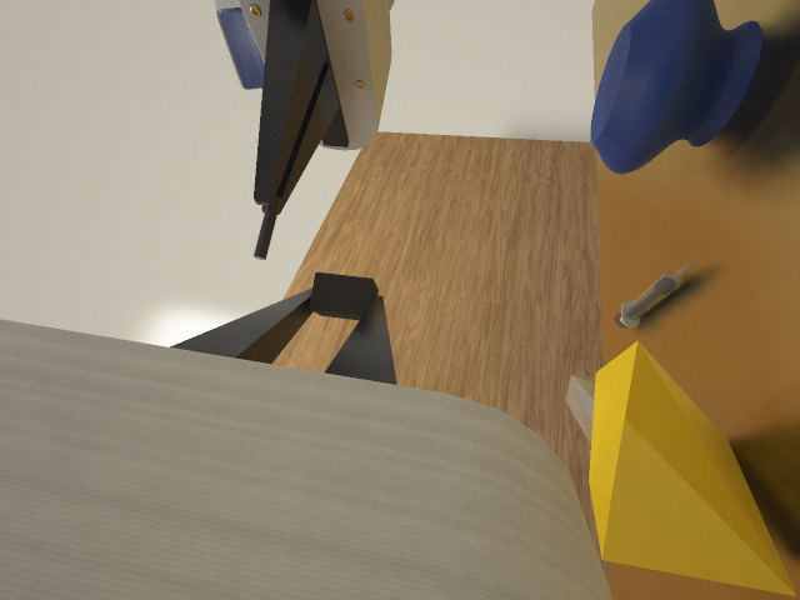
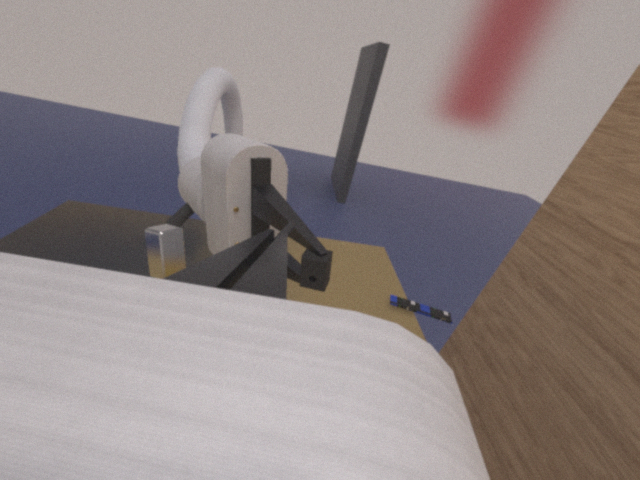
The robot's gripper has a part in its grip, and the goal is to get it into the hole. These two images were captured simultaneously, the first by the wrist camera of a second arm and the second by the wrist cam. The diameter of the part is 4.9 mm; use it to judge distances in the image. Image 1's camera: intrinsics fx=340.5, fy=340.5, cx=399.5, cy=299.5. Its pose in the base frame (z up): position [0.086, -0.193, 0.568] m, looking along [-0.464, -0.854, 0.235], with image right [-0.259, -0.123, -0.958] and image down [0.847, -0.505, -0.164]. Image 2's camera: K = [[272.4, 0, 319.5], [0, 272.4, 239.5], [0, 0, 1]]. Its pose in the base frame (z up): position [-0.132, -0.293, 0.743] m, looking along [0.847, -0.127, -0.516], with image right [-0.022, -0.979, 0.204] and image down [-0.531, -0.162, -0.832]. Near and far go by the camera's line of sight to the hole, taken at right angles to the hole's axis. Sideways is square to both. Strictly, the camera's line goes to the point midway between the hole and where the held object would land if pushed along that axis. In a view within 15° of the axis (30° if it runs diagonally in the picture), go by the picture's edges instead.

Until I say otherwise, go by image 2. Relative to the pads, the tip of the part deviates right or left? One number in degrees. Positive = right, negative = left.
5
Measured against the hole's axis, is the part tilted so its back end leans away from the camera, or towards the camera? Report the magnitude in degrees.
0°
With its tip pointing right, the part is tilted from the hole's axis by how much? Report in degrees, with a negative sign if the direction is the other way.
-2
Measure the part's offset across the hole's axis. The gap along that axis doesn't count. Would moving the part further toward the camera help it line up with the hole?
No
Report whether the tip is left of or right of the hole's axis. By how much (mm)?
left, 32.7 mm
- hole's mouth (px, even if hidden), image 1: (357, 281)
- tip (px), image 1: (259, 258)
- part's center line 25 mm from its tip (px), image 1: (274, 202)
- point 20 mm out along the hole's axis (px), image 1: (364, 239)
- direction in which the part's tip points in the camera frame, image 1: [-0.15, 0.96, -0.22]
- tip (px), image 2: (291, 225)
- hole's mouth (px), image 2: (312, 279)
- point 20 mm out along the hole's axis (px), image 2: (303, 295)
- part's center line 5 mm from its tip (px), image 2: (289, 228)
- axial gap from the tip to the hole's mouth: 0.9 mm
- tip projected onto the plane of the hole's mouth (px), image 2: (292, 224)
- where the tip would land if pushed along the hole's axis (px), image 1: (259, 260)
